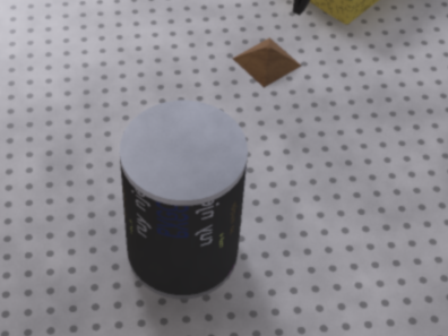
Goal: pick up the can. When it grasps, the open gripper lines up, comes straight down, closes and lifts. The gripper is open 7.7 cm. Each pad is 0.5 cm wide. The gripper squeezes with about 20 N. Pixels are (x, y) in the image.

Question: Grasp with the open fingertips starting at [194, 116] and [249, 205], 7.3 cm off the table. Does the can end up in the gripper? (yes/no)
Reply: no
